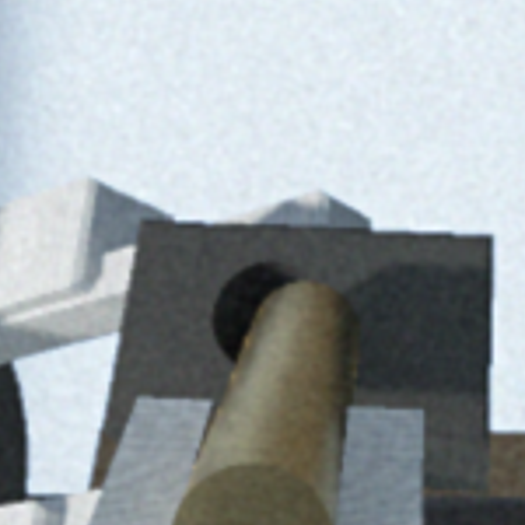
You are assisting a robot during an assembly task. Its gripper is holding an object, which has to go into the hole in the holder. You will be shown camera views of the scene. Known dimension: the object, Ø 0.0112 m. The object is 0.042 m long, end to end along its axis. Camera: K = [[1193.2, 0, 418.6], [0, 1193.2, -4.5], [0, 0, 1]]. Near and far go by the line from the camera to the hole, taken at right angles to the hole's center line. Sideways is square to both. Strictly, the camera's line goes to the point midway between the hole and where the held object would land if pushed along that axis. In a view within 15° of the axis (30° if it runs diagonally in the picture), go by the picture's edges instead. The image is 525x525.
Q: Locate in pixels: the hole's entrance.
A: (267, 315)
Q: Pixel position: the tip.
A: (307, 334)
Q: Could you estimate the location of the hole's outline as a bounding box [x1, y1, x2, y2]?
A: [211, 261, 322, 371]
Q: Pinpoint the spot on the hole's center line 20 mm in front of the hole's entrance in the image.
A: (235, 252)
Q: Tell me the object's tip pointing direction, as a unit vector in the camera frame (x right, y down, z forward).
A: [0.00, -0.05, 1.00]
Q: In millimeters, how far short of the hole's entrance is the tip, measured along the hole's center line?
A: 3.3 mm
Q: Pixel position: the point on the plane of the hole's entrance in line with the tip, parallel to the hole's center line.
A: (310, 343)
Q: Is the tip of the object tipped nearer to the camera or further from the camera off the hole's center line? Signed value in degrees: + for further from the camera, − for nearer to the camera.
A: 32
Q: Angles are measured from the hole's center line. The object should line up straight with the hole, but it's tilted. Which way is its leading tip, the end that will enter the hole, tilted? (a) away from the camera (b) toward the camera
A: a
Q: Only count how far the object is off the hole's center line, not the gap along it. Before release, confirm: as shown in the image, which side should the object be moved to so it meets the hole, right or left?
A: Left
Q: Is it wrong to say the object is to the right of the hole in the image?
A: No
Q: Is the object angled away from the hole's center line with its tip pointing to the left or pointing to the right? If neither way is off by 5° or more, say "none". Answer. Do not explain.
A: right
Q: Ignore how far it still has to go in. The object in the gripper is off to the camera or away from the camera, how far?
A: To the camera, 5.0 mm.
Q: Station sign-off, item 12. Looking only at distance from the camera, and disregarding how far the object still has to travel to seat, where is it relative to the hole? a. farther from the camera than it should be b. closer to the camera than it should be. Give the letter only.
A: b
